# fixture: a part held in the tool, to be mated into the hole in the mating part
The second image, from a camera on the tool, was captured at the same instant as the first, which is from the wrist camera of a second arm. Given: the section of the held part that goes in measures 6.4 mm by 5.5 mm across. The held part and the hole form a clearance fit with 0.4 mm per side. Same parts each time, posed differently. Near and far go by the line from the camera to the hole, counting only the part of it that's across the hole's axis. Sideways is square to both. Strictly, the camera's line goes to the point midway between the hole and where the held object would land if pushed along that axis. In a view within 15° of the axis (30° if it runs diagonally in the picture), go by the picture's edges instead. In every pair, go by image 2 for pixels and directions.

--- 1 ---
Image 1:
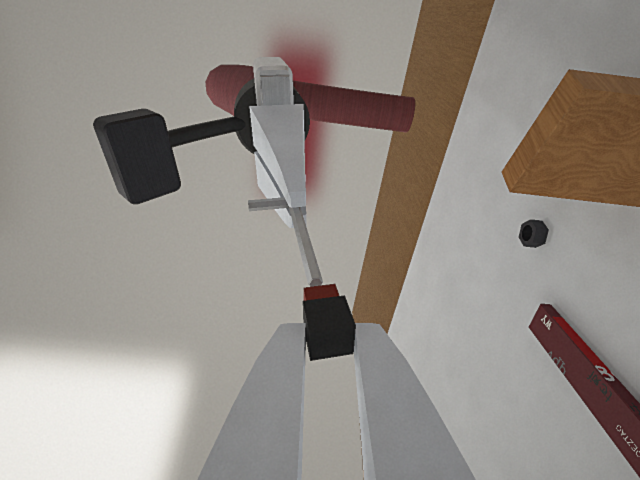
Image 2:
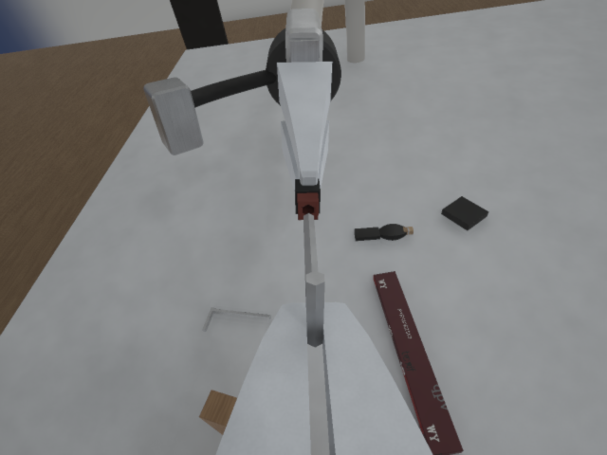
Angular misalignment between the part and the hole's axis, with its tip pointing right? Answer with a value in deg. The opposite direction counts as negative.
0

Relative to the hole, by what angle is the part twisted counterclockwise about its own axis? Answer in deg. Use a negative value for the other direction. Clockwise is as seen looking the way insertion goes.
0

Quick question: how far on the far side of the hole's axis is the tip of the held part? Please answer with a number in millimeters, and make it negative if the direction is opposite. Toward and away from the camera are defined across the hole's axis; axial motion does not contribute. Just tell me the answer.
0

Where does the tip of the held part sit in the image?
(308, 218)

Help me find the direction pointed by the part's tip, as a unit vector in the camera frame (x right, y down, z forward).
[-0.01, -0.56, 0.83]

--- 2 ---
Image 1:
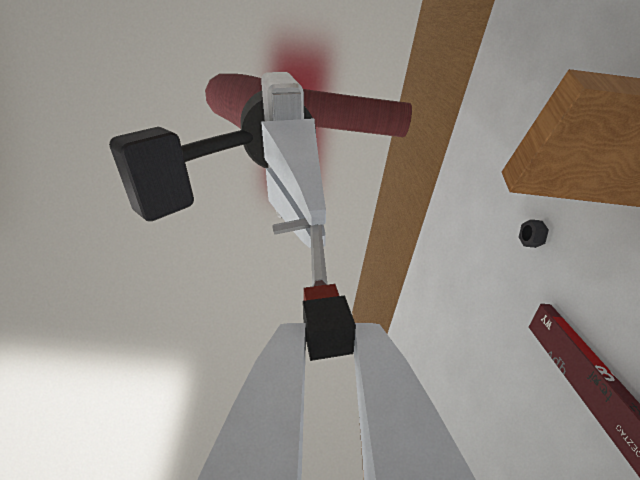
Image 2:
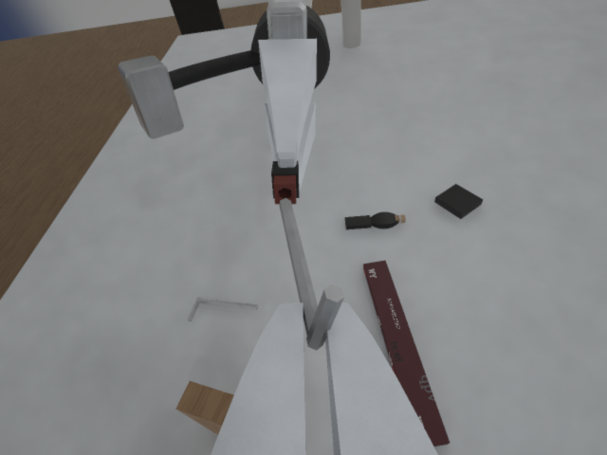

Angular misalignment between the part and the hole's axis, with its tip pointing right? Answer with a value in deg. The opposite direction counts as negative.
-11

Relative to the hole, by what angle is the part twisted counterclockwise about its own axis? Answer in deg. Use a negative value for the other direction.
-10

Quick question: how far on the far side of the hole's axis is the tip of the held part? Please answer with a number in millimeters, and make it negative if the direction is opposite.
1

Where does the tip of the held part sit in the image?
(284, 202)

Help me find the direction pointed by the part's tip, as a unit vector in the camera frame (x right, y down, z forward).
[-0.19, -0.68, 0.71]

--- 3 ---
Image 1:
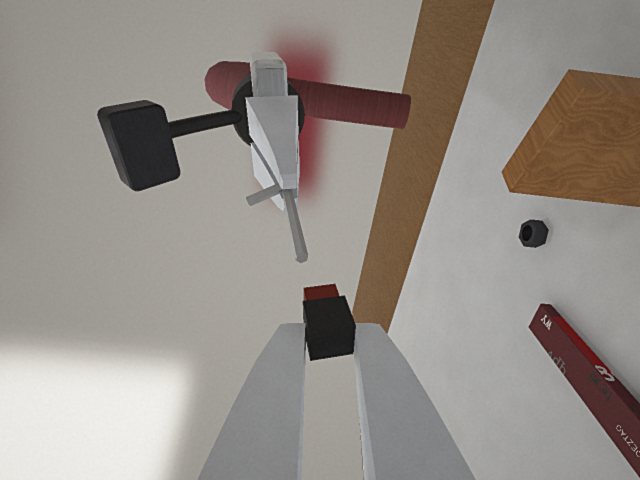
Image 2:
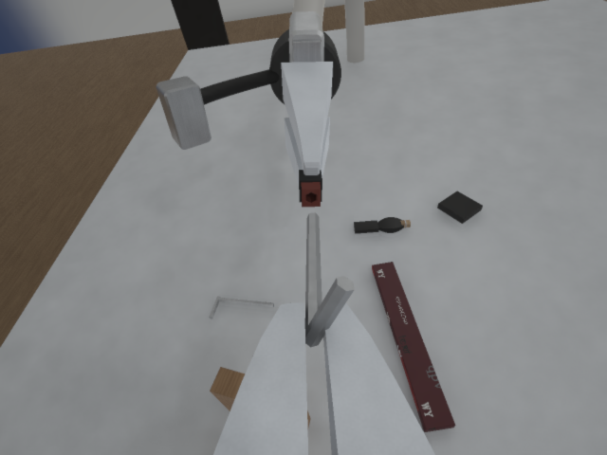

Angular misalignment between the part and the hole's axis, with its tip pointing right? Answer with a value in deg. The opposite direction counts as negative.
2

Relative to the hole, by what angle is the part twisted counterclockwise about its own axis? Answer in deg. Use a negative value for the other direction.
-21

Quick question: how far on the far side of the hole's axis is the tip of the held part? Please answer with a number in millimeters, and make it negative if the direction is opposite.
-3

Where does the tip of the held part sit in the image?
(312, 216)

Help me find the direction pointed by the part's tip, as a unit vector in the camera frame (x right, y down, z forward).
[0.02, -0.57, 0.82]

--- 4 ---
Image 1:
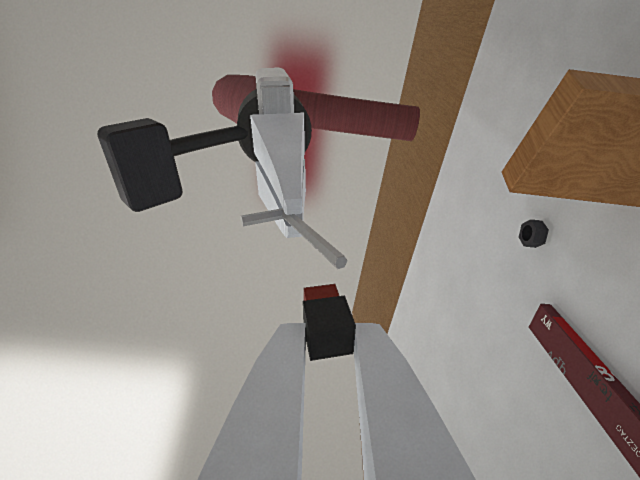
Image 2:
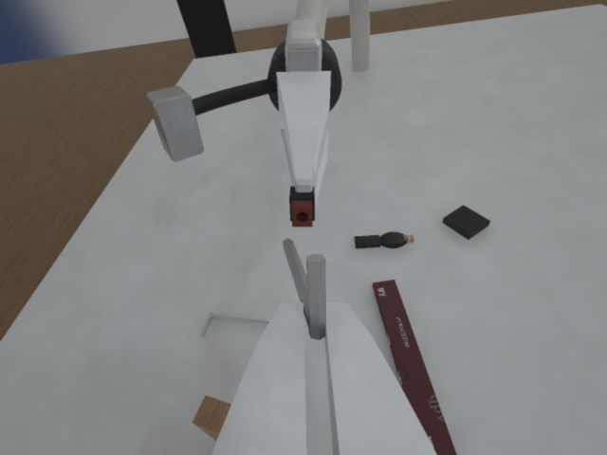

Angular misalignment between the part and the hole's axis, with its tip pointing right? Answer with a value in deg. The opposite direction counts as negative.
-10

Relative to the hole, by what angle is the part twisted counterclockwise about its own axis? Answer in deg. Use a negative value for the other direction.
0

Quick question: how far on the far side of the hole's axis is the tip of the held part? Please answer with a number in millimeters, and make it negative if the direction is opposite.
11

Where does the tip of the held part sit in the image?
(287, 243)

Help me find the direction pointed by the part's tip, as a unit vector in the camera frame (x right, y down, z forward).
[-0.18, -0.34, 0.92]

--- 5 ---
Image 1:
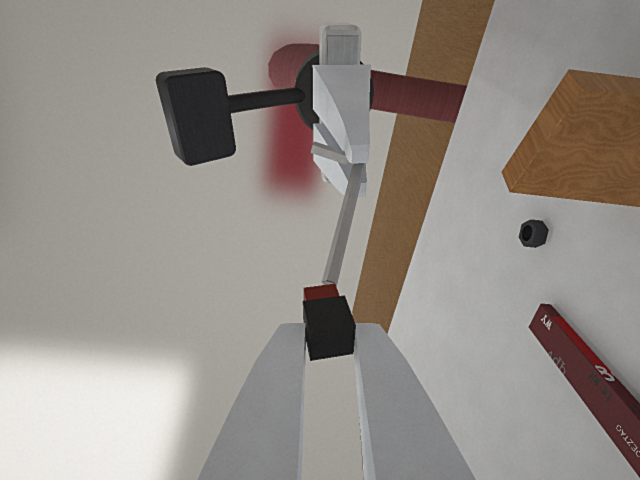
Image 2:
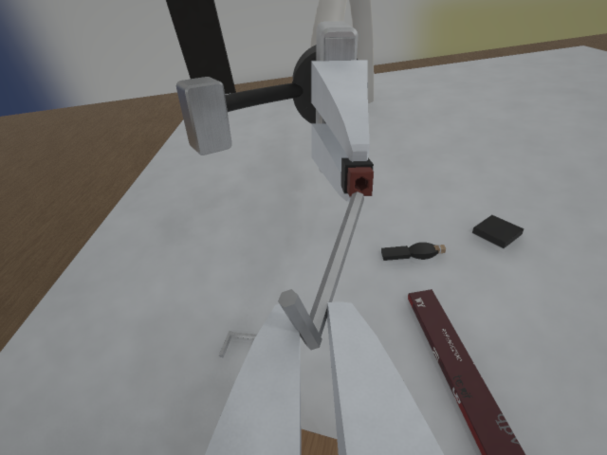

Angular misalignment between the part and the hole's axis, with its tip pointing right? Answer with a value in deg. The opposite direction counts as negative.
30

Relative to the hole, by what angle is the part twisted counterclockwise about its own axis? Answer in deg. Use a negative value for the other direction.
12

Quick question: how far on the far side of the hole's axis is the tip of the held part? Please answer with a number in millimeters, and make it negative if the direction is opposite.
3

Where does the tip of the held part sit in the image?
(358, 196)

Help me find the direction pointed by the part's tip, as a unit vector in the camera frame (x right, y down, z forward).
[0.33, -0.73, 0.60]
